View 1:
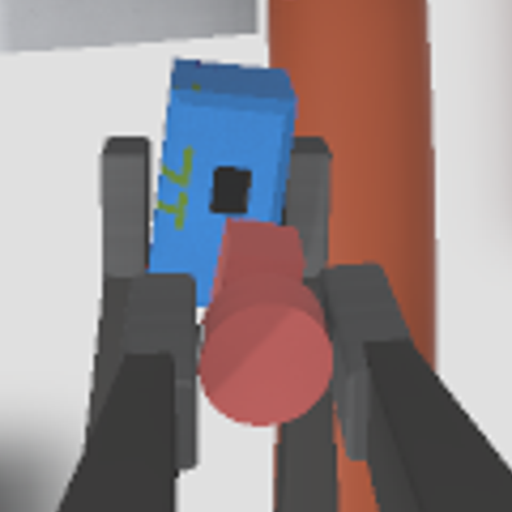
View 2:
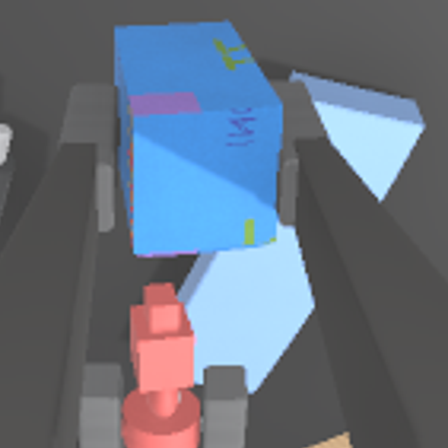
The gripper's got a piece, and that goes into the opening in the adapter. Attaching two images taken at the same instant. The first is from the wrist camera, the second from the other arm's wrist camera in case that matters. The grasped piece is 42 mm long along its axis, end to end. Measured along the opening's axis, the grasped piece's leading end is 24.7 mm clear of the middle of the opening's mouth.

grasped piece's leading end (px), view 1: (252, 242)
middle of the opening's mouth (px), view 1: (231, 191)
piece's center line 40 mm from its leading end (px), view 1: (265, 360)
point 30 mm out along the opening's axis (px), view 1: (237, 255)
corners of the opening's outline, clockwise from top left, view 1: (215, 165), (253, 169), (246, 216), (208, 212)
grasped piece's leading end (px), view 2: (161, 294)
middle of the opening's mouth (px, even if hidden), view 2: (175, 189)
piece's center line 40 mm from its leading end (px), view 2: (161, 431)
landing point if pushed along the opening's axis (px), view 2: (162, 189)
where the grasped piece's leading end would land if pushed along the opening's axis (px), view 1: (245, 191)
